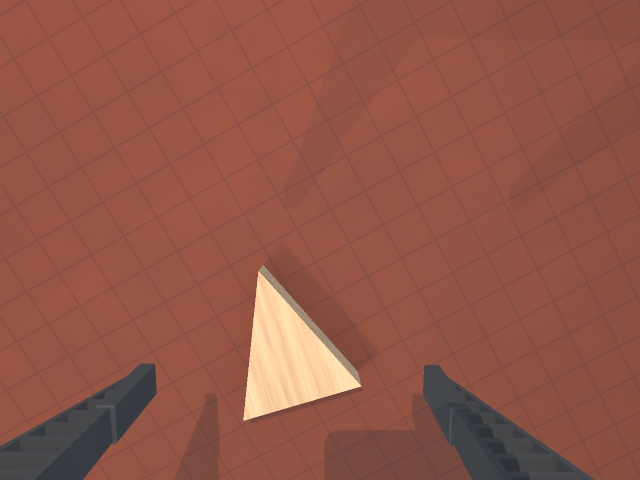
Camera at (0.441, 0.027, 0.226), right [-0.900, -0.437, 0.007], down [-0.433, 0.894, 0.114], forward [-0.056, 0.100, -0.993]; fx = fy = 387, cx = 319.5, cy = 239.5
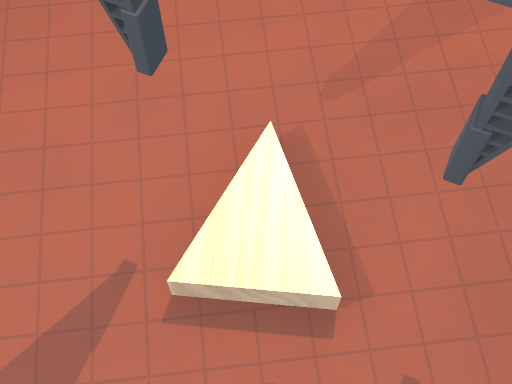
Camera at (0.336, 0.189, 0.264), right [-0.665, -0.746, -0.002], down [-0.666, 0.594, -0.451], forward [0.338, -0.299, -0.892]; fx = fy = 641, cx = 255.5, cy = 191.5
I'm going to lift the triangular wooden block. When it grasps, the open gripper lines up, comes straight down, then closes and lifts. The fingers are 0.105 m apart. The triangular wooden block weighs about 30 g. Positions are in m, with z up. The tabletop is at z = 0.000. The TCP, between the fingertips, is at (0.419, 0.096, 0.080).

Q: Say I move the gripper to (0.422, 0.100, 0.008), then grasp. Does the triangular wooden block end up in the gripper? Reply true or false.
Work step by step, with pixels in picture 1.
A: Open fingertips: (201, 323) and (382, 324)
Their height above the table: 0.008 m
Way in: clear.
The fingers overlap it by 0.010 m from their tips.
Width at the pads: 0.037 m
Once gripped, the pads press on it about 25° from head-on.
Weight: about 30 g
Center of mass: (289, 354), 0.018 m horizontally from the middle of where it's gripped
The pads can hold that.
Answer: true

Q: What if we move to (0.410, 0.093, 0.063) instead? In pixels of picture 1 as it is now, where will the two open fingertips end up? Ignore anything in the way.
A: (195, 362) and (434, 363)

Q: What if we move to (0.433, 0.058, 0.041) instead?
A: (195, 259) and (412, 261)

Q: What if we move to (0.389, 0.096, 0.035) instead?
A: (246, 361) and (450, 362)

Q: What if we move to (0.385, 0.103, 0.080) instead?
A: (228, 428) and (490, 429)

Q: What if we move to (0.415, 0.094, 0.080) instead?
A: (169, 378) and (435, 380)

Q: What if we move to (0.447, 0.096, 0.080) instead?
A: (89, 349) and (359, 350)

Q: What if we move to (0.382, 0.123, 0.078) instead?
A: (216, 470) and (471, 471)

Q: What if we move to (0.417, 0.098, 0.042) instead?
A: (191, 346) and (404, 347)
